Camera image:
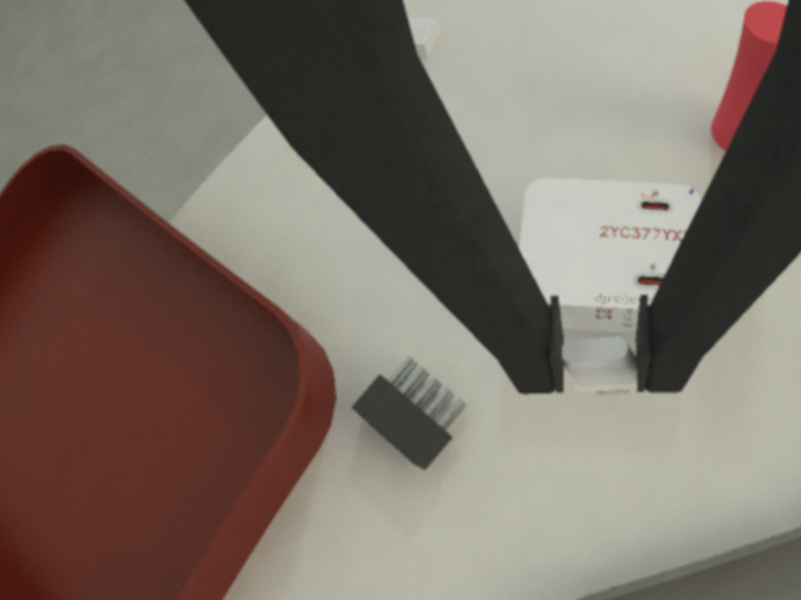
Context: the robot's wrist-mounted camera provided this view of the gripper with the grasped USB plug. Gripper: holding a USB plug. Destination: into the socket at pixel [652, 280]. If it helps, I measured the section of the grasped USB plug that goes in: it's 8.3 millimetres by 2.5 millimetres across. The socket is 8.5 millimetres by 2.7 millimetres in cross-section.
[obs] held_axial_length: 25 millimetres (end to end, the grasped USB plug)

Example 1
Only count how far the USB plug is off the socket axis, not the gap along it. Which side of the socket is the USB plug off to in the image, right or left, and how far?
Left, 6.8 mm

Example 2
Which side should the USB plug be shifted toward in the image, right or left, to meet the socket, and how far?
Right, 6.8 mm

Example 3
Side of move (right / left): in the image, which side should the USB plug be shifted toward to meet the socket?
Right

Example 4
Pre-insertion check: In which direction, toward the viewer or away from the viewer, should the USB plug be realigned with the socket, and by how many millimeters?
Away from the viewer, 37.6 mm

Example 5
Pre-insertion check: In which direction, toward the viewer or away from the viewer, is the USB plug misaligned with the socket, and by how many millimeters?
Toward the viewer, 37.6 mm

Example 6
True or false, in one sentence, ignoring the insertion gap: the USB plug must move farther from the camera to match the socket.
True, it must move farther from the camera.

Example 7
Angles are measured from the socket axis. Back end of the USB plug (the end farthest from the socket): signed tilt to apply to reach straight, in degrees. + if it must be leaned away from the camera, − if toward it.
-3.7°

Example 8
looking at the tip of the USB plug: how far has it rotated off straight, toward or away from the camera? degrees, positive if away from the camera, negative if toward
-3.7°

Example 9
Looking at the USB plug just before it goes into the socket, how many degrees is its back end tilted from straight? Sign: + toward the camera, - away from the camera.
-3.7°

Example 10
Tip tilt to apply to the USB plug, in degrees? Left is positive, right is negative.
+9.6°

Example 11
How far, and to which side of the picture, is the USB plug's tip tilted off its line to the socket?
9.6° to the right
